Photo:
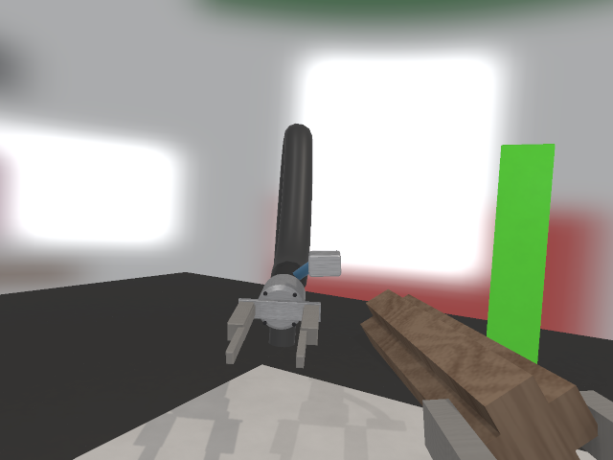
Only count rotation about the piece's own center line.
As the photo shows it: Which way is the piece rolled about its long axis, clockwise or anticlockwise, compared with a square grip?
Anticlockwise

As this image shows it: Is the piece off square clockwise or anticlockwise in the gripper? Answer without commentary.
Anticlockwise

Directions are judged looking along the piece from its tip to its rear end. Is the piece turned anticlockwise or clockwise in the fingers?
Clockwise

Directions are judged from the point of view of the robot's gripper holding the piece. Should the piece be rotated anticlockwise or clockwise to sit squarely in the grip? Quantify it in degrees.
Clockwise, 27 degrees
